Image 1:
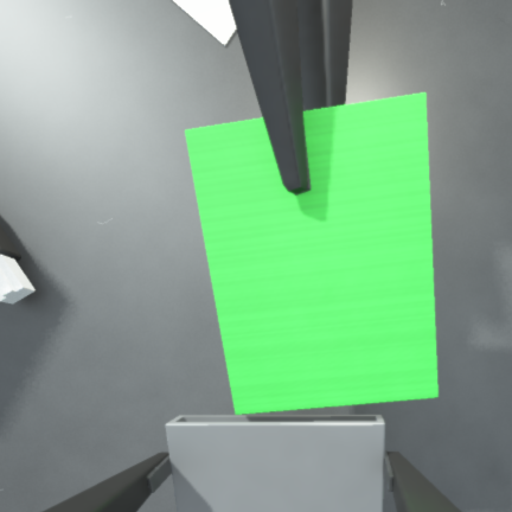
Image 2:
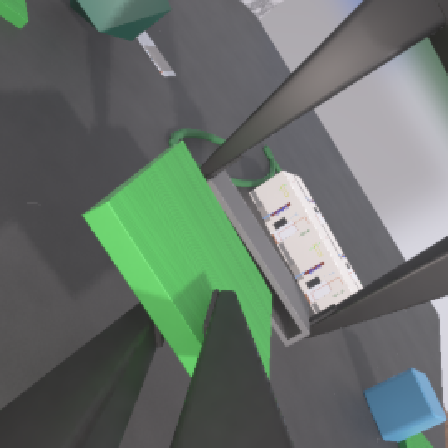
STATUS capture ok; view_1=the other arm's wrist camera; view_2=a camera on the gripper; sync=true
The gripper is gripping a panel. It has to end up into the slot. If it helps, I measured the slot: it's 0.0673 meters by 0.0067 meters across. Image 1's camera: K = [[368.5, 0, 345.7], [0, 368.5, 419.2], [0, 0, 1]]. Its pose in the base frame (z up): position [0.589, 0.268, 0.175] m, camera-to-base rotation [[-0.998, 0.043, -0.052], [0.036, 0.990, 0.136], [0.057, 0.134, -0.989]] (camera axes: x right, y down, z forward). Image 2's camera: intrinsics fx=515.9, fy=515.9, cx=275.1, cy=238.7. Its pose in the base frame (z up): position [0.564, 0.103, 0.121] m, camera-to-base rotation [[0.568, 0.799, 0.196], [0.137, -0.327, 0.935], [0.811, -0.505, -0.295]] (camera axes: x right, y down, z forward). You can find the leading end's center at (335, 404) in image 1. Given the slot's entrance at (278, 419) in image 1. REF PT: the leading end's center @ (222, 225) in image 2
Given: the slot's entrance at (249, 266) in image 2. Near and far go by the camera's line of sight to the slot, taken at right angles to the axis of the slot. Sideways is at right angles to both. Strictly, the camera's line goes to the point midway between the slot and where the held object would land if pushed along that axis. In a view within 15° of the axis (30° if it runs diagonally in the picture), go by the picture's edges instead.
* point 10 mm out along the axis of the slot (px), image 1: (276, 390)
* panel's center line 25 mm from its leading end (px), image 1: (326, 327)
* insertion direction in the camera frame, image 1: [0.00, 0.96, 0.27]
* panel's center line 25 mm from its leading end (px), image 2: (214, 248)
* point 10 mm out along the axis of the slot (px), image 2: (247, 274)
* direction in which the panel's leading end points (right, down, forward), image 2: [0.01, -0.33, 0.94]
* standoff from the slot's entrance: 5 mm
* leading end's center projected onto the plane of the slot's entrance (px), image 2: (224, 222)
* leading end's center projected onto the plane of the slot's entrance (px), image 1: (335, 419)
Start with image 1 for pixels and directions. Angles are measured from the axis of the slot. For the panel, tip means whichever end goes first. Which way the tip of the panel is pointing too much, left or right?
It points too much to the right.
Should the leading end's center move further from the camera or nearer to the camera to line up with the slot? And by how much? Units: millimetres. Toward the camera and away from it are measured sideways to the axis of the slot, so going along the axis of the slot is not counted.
3 mm further
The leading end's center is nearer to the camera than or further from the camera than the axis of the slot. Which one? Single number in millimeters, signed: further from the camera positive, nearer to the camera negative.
-3
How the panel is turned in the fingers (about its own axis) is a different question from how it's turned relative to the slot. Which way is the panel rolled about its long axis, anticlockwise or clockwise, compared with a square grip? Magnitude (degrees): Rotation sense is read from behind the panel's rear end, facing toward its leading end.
27.2° anticlockwise
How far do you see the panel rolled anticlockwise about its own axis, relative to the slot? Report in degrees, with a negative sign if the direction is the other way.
-4.1
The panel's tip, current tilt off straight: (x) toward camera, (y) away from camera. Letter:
x
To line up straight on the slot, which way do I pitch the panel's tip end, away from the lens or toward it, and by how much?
Away from the lens, 2.1°
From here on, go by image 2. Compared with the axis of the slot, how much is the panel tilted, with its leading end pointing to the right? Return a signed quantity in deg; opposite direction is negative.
-3.9
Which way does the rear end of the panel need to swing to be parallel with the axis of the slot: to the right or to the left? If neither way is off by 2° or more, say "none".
left
